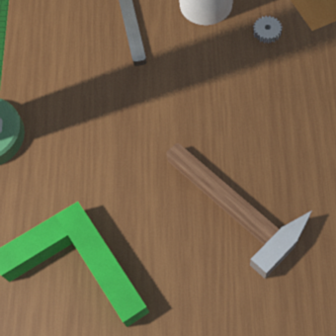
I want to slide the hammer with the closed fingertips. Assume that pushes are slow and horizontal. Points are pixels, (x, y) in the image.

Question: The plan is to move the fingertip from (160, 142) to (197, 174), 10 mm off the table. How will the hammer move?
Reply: It slides along with almost no turn.
